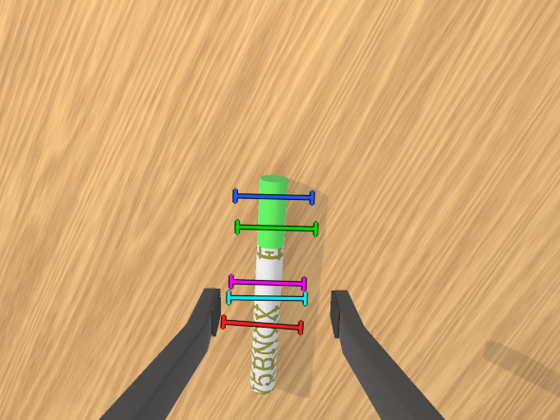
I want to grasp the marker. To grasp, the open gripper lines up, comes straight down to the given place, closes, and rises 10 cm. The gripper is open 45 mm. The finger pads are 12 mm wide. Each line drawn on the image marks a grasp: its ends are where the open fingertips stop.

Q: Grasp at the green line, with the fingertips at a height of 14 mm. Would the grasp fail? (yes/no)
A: yes
